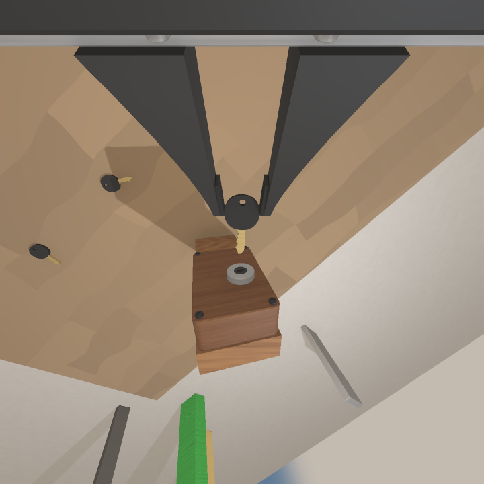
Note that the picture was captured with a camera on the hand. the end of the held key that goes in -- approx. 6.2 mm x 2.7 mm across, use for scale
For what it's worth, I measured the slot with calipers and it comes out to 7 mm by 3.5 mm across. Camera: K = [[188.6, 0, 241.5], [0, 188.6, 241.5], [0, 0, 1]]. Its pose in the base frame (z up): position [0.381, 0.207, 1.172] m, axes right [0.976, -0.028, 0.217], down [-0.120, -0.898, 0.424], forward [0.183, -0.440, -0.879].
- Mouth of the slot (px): (240,270)
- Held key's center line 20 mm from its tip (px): (241,226)
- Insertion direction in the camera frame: [0.03, 0.90, 0.44]
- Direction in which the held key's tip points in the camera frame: [-0.06, 0.90, 0.42]
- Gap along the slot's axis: 34 mm
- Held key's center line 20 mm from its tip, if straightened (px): (238,226)
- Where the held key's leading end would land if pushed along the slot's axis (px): (240,290)

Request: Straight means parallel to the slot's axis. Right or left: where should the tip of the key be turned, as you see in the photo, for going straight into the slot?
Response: right

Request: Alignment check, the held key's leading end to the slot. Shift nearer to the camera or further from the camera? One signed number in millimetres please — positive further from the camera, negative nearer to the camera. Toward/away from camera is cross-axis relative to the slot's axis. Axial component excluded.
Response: 27

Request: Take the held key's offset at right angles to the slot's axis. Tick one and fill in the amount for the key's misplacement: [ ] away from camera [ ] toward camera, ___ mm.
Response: Toward camera, 27 mm

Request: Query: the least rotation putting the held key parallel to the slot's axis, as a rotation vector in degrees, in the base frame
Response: [0, 0, 5]

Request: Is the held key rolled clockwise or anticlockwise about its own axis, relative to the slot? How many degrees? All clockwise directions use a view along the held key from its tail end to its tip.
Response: Can't tell exactly from this view: probably between 44° clockwise and 9° anticlockwise. A closer look or another angle would help.

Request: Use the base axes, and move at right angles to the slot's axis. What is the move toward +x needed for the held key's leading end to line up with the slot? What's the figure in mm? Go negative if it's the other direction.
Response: 5

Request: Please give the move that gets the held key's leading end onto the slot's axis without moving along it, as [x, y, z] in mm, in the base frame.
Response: [5.4, 0.0, -26.8]

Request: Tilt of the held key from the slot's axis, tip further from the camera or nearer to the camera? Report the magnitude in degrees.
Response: 1° nearer
